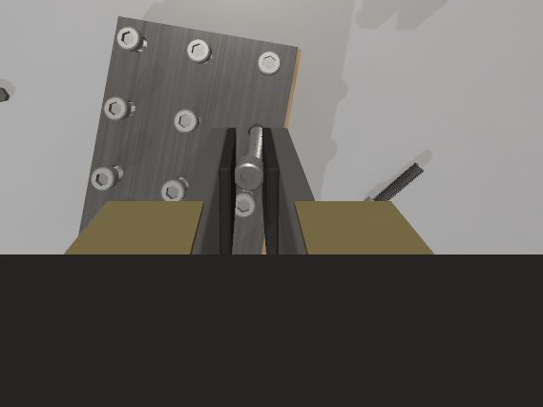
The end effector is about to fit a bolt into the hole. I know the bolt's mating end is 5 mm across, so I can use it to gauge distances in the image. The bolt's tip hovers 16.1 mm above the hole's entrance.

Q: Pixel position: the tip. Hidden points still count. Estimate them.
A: [257, 133]
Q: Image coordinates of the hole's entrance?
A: [257, 132]
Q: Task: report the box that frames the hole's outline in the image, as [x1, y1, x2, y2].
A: [248, 123, 266, 141]
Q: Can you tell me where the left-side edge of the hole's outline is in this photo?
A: [248, 132]
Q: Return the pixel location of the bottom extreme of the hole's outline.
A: [257, 141]
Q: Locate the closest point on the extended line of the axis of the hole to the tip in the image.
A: [256, 134]
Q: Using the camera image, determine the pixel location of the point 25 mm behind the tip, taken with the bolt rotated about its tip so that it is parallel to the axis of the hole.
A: [255, 139]
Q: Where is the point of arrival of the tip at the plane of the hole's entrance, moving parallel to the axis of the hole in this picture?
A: [258, 131]
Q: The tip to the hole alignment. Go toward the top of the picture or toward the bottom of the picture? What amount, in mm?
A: Down, 0.3 mm
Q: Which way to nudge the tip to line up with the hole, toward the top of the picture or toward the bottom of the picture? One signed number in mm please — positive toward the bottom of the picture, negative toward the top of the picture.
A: 0.3
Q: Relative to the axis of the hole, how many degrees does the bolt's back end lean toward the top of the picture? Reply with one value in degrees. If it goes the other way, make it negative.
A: -20.8
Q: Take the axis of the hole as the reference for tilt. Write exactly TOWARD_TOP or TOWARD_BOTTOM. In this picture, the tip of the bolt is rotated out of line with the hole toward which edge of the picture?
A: TOWARD_TOP
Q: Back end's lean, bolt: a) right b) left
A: b
